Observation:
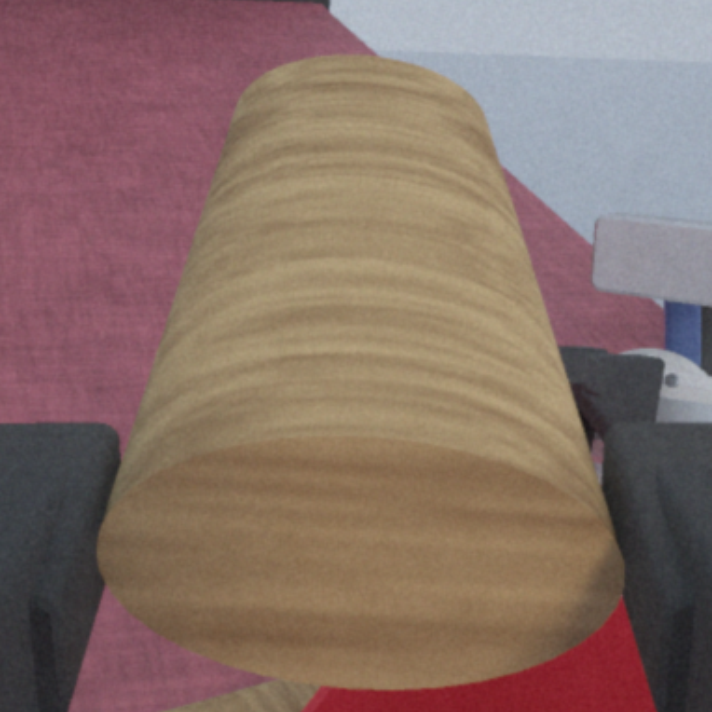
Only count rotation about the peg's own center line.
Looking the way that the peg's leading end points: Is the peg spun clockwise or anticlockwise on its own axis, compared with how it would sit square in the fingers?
Clockwise

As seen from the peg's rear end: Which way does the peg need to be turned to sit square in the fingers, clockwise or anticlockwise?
Anticlockwise

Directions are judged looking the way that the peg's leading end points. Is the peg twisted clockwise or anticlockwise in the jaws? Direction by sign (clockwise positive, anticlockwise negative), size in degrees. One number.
+4.7

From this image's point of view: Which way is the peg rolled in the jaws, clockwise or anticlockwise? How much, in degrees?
4.7° clockwise
